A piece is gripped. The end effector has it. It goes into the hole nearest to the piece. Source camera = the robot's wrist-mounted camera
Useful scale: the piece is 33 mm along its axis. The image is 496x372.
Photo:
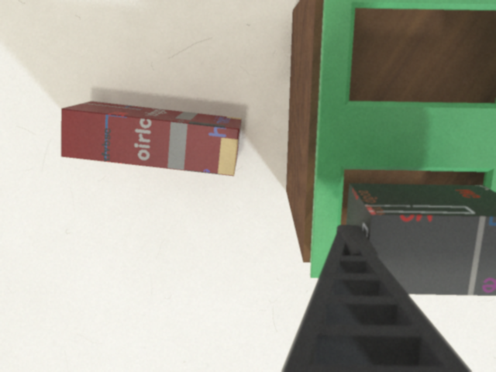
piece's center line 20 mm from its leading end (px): (433, 239)
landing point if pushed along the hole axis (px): (400, 205)
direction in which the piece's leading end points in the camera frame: [0.01, -0.28, 0.96]

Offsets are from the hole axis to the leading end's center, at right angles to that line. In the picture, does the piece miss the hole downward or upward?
It misses upward in the picture.

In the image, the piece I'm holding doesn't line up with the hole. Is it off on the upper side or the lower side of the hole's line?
upper
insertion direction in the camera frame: [0.01, -0.26, 0.96]
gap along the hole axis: 14.5 mm

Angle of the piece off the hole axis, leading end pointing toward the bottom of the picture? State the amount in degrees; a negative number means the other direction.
-1
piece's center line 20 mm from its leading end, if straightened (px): (433, 238)
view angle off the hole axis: 25°
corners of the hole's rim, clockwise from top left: (344, 170), (489, 172), (477, 252), (339, 249)
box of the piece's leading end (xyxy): [344, 183, 484, 251]
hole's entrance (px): (412, 212)
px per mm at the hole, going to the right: 2.7
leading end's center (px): (412, 217)
